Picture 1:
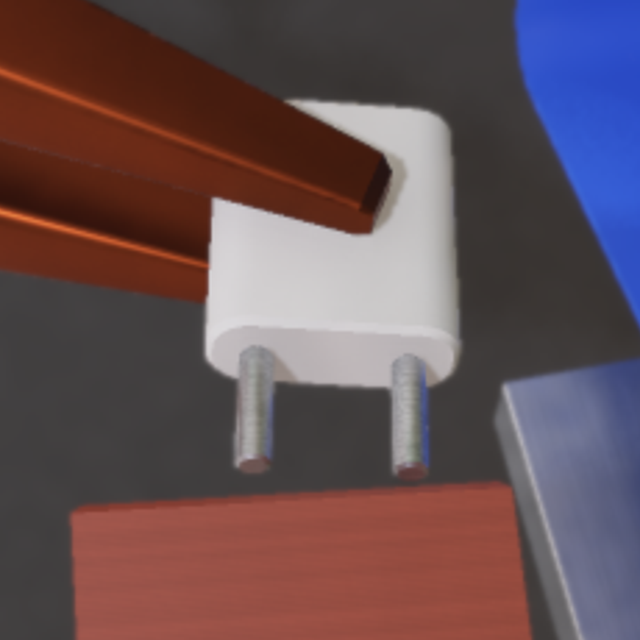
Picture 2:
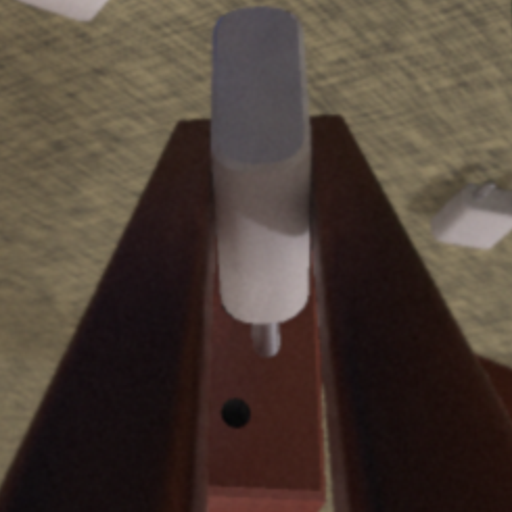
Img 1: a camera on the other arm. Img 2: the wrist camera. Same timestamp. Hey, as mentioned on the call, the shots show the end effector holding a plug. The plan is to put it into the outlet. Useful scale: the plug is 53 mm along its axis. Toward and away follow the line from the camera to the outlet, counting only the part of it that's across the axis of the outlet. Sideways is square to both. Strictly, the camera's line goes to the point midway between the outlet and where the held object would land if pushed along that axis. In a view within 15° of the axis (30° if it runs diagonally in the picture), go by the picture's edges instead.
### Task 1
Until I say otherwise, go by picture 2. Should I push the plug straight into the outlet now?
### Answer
No. Swing the plug's back end 15° right, pivoting on its tip. Shift the plug 9 mm closer to the camera. Then guide it straight in.

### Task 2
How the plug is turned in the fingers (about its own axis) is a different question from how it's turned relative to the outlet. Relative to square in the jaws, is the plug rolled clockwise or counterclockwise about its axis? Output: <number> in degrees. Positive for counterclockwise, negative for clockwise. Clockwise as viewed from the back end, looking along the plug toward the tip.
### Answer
0
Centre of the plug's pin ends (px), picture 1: (332, 470)
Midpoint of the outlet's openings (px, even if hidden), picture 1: (263, 527)
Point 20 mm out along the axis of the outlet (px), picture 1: (251, 371)
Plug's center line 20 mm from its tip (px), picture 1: (332, 333)
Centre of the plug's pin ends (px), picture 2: (264, 296)
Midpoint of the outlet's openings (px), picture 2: (236, 356)
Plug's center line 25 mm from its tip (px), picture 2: (262, 204)
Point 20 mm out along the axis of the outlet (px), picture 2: (261, 301)
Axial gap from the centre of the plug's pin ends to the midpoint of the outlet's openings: 5 mm
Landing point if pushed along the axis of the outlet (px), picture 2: (258, 310)
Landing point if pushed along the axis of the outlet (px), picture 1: (336, 514)

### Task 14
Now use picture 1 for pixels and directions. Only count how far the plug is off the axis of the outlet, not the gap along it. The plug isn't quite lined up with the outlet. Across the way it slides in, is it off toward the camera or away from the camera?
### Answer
toward

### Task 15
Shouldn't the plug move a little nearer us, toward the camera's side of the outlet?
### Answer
No
